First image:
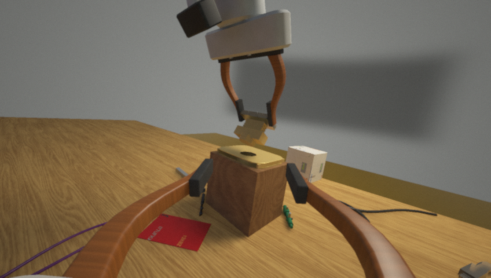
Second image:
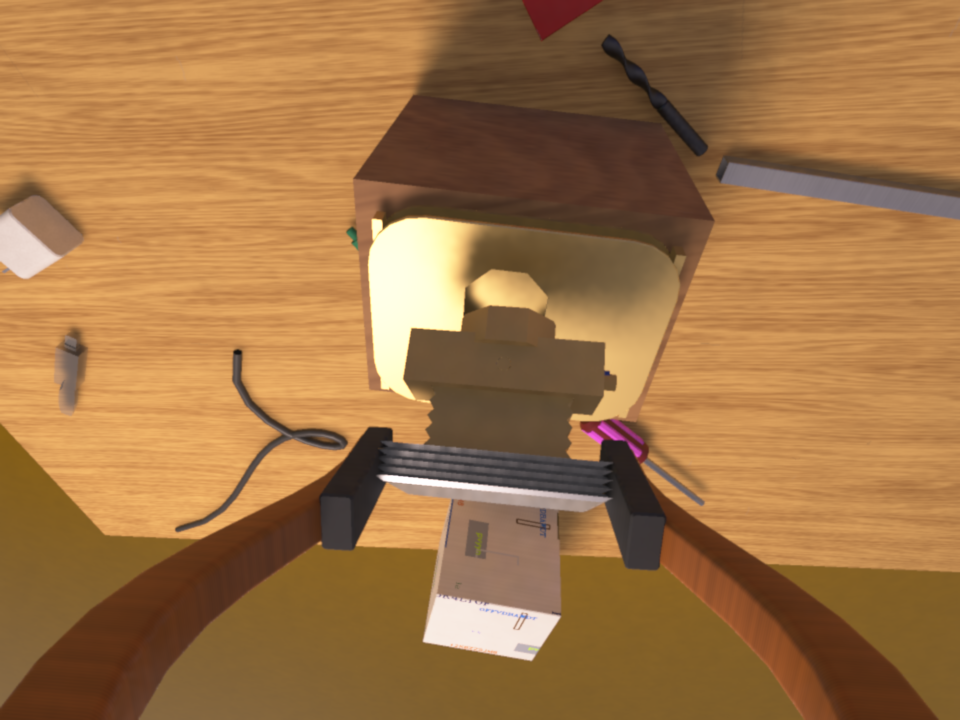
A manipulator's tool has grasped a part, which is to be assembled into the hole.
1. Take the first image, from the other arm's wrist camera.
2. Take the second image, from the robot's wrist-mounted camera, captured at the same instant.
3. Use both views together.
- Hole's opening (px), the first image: (248, 153)
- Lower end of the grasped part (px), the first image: (246, 142)
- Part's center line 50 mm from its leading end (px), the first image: (259, 118)
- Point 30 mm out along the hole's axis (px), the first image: (250, 136)
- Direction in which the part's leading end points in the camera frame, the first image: [-0.45, 0.86, -0.24]
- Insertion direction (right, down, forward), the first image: [-0.13, 0.98, 0.16]
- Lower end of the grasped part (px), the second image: (509, 325)
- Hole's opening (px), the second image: (504, 307)
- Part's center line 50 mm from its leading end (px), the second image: (493, 491)
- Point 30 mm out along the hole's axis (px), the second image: (499, 363)
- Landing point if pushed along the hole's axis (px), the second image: (512, 290)
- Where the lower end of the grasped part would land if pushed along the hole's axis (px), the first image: (244, 153)
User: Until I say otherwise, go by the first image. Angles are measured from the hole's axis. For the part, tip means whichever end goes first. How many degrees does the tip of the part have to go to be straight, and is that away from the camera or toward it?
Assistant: 24°, away from the camera
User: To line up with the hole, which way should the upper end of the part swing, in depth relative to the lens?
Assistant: Toward the lens
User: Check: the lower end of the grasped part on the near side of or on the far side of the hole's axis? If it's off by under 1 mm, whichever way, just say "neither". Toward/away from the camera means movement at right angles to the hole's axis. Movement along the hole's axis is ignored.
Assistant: Near side
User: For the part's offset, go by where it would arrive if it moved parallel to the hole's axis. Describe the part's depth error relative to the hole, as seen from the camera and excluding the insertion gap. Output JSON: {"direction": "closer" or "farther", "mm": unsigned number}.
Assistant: {"direction": "closer", "mm": 4.0}
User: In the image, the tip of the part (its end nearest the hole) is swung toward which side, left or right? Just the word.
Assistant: left
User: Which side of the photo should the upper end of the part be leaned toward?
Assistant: The left.
